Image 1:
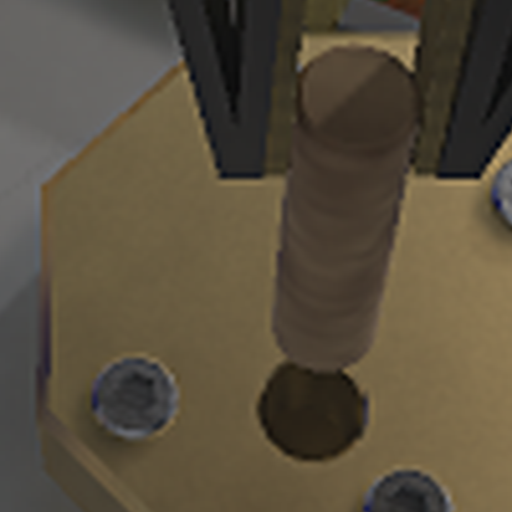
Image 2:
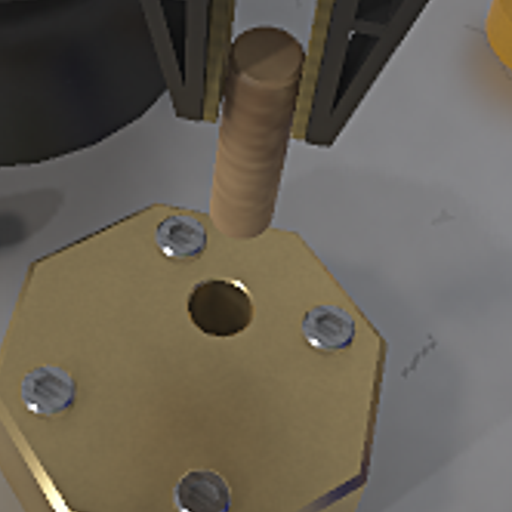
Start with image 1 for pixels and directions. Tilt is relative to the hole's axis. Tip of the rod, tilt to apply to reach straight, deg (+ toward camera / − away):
-6°

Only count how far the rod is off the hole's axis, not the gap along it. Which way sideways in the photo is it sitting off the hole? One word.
left

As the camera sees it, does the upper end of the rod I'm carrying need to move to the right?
Yes

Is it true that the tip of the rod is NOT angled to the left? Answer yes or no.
yes
